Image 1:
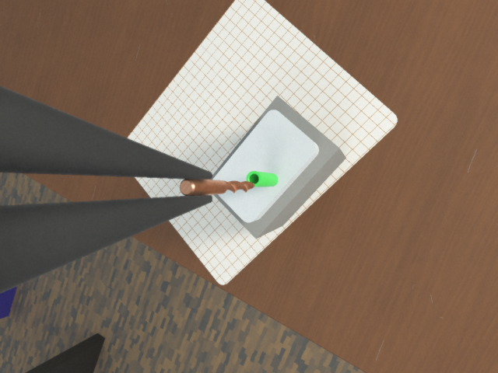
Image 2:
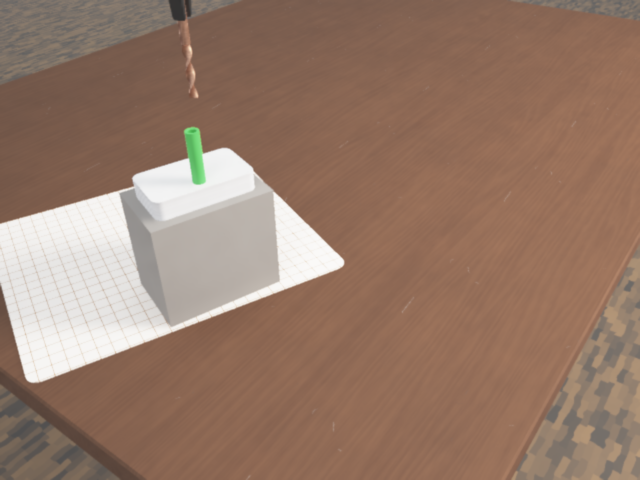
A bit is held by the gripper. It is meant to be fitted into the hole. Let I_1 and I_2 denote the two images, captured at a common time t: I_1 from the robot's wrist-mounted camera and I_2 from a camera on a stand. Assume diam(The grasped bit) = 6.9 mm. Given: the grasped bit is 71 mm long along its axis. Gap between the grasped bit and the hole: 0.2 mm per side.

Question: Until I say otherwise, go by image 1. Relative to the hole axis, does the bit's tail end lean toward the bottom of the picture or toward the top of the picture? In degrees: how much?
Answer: 0°

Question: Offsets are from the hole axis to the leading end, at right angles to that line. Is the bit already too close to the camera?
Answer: Yes

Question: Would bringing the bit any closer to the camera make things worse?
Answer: Yes
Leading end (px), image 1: (249, 186)
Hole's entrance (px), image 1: (253, 178)
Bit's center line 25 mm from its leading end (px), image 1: (233, 187)
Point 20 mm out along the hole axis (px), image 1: (243, 178)
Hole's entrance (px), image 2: (191, 130)
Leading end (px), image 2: (193, 97)
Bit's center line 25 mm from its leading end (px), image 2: (188, 64)
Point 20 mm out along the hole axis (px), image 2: (188, 106)
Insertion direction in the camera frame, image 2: [0.02, 0.81, 0.59]
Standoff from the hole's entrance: 31 mm
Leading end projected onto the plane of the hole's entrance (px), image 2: (199, 134)
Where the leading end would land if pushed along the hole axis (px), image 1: (265, 186)

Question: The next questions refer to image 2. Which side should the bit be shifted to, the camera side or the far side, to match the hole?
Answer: The far side, 9 mm.
